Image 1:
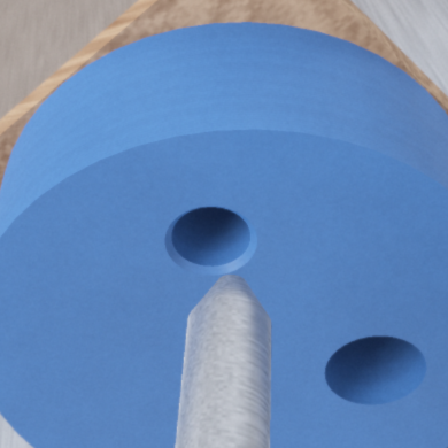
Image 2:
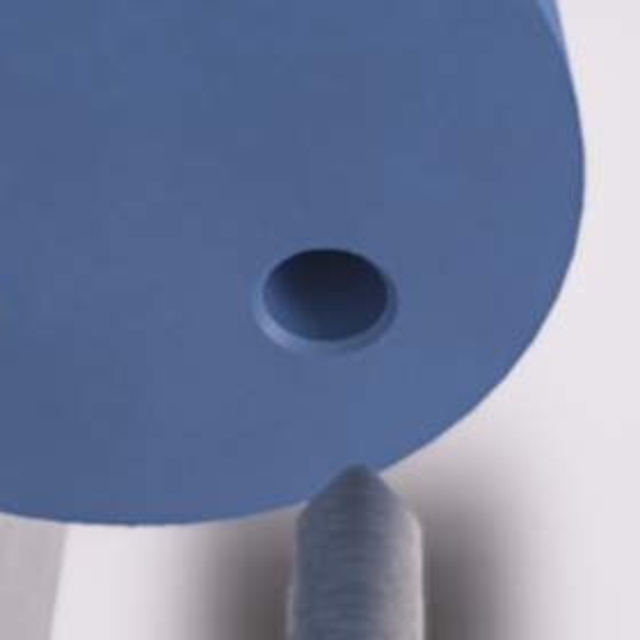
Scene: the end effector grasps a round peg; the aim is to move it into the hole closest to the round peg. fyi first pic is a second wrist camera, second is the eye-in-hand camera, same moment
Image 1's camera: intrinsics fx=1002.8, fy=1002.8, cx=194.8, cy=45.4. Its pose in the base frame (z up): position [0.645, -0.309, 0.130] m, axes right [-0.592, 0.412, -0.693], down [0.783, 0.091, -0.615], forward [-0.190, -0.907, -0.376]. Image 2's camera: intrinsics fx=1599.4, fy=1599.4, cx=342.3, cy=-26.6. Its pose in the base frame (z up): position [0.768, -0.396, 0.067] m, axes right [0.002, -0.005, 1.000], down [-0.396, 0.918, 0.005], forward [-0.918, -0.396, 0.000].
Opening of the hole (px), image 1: [211, 241]
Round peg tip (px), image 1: [232, 284]
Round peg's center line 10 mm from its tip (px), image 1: [227, 359]
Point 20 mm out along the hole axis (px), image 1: [212, 366]
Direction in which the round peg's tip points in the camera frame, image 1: [0.08, -0.61, 0.79]
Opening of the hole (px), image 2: [325, 303]
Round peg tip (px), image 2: [358, 482]
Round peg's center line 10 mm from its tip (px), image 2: [355, 582]
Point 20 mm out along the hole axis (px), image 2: [321, 502]
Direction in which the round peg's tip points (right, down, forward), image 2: [0.03, -0.41, 0.91]
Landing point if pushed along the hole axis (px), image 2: [357, 354]
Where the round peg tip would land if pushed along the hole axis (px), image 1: [229, 206]

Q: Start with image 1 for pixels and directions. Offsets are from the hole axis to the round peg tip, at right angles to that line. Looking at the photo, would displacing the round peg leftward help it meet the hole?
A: Yes

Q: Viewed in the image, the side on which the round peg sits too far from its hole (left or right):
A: Right

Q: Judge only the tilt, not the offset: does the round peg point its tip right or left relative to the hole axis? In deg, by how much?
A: 4 degrees right

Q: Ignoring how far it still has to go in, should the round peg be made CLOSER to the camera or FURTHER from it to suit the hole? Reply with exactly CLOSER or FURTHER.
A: FURTHER

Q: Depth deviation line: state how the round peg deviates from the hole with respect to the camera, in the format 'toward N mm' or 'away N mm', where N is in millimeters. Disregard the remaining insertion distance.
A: toward 6 mm

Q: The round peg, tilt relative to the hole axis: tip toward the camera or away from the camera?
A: Toward

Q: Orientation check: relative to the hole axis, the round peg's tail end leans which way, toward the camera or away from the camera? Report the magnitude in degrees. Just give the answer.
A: 6 degrees away
